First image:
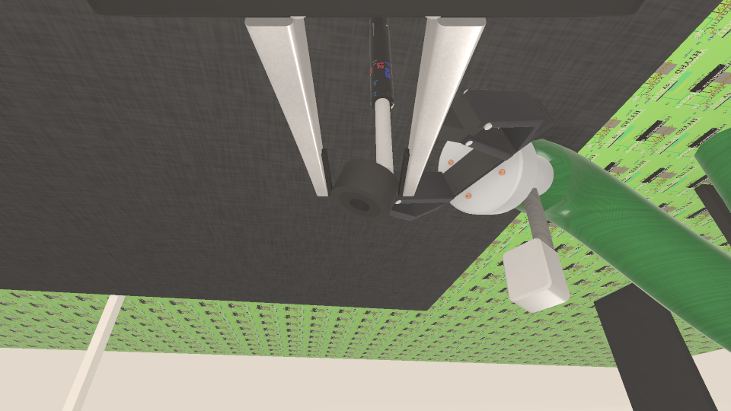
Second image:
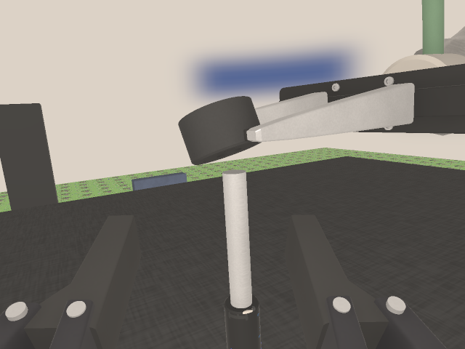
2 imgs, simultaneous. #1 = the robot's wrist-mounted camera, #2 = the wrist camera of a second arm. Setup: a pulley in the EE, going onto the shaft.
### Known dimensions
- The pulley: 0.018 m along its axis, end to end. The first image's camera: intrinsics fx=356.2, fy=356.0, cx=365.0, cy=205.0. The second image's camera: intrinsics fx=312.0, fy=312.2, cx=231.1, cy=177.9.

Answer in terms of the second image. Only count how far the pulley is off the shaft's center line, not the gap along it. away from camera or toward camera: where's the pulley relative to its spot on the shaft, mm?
away from camera, 9 mm
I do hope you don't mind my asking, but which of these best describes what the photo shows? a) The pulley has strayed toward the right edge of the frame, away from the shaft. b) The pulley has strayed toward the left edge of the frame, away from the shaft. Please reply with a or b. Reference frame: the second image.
b
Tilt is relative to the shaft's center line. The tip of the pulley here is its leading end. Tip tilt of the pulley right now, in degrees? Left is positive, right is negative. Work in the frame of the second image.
-16°
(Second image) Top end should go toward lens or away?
toward
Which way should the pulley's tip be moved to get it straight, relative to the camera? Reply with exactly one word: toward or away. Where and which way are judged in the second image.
away
